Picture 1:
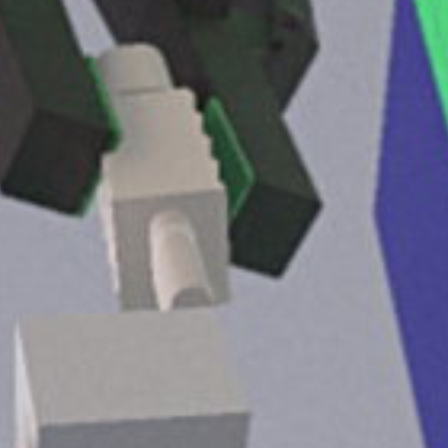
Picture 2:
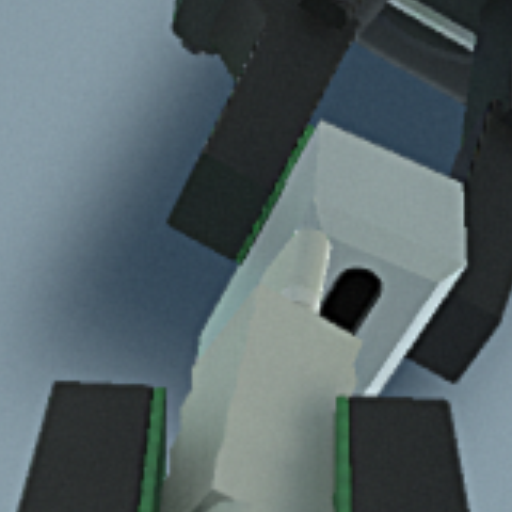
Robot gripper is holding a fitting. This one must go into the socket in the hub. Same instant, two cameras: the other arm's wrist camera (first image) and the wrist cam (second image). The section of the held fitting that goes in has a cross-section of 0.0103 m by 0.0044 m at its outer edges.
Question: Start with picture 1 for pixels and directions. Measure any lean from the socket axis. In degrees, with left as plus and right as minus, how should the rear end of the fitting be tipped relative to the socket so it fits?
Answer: +2°

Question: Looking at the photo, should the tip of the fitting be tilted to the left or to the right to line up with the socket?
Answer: To the right.

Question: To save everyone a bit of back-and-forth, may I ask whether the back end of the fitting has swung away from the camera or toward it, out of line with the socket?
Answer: Away

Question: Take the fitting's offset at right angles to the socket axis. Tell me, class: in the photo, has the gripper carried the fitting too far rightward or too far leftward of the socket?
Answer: It has carried it too far rightward.

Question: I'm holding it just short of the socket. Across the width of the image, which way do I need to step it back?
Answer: To the left.

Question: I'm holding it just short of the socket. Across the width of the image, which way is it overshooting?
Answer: To the right.

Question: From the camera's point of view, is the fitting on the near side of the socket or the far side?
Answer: The near side.

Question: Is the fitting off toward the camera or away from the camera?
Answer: toward the camera
